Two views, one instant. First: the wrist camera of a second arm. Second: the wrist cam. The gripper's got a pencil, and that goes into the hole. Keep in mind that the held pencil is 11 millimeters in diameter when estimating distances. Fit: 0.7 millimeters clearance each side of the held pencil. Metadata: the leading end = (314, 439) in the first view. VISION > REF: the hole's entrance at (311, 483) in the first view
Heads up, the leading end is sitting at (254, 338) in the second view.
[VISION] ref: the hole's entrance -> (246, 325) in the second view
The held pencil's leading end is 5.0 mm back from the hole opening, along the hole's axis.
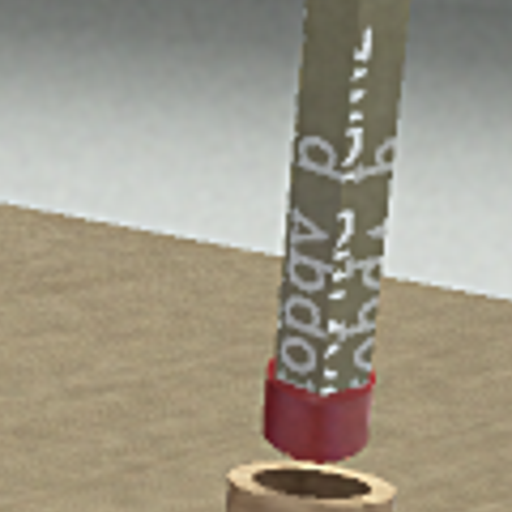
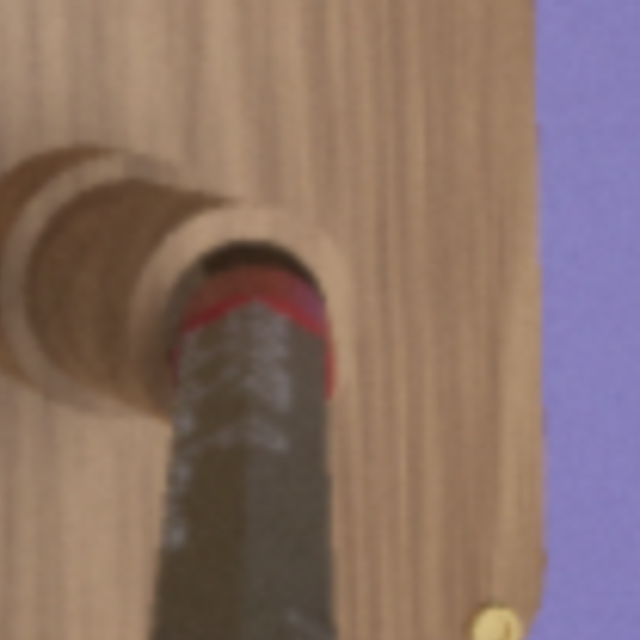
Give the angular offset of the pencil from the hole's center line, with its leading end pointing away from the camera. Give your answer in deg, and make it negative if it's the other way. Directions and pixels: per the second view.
14
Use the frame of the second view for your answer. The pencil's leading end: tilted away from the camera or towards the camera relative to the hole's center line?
away
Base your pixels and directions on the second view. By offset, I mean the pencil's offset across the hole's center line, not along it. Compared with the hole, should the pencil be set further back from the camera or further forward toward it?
Further back
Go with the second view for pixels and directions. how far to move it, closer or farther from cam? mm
farther, 0.8 mm
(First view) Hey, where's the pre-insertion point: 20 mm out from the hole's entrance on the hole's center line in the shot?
(329, 296)
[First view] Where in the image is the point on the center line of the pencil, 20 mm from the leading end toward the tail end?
(330, 276)
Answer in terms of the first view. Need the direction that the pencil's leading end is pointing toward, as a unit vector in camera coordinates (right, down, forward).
[0.02, 0.85, 0.53]
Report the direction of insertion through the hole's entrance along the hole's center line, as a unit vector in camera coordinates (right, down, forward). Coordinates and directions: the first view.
[-0.05, 0.98, 0.19]
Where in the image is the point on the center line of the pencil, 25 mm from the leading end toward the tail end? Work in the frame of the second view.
(250, 455)
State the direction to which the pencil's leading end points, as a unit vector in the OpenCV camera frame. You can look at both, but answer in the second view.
[-0.02, -0.20, 0.98]
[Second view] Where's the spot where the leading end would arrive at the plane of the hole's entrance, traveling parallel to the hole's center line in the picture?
(232, 331)
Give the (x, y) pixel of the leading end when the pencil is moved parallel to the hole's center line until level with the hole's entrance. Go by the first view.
(309, 485)
